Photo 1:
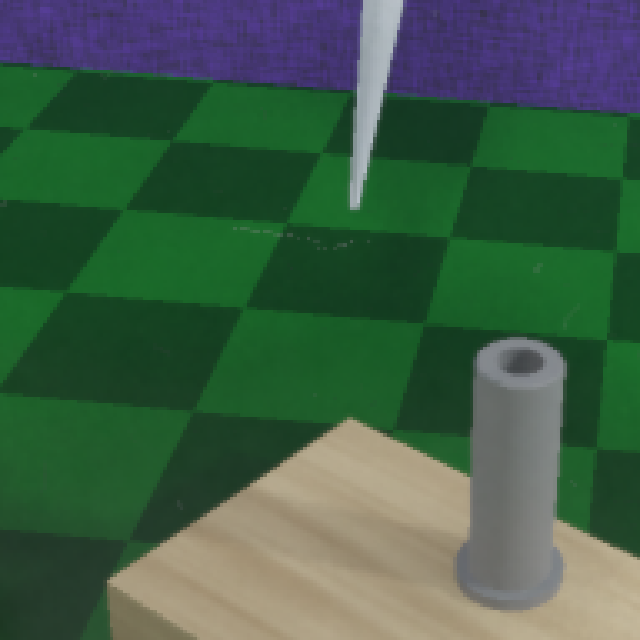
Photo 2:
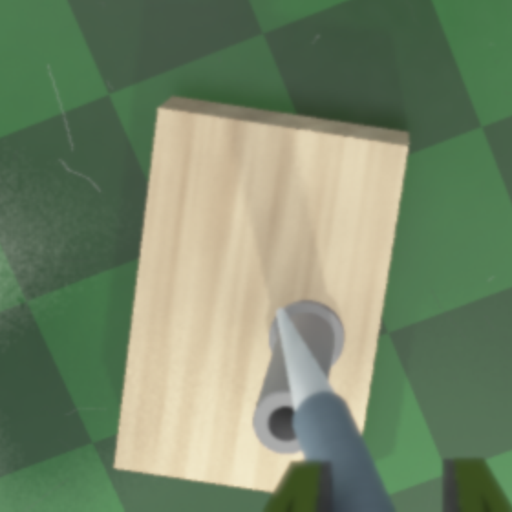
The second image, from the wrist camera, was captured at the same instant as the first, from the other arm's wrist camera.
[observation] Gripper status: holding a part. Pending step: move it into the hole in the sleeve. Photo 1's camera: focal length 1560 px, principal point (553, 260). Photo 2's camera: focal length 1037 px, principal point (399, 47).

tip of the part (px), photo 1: (353, 207)
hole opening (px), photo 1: (519, 361)
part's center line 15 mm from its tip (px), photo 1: (368, 107)
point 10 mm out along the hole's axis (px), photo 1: (523, 301)
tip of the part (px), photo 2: (280, 311)
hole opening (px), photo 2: (286, 423)
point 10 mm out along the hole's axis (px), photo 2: (279, 451)
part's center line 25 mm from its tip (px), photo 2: (305, 377)
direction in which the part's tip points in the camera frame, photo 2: [-0.26, -0.14, 0.96]
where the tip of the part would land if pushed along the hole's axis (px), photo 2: (291, 276)
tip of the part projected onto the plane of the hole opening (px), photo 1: (354, 303)
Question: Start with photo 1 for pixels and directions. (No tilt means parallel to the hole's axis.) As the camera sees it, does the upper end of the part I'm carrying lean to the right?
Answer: Yes
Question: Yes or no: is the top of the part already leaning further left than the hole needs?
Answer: no
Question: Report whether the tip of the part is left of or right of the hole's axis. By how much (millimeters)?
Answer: 24 mm left
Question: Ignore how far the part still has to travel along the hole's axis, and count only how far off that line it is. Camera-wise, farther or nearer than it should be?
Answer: Farther
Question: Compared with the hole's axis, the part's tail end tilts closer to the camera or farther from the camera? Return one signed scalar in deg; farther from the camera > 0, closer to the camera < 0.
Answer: 14
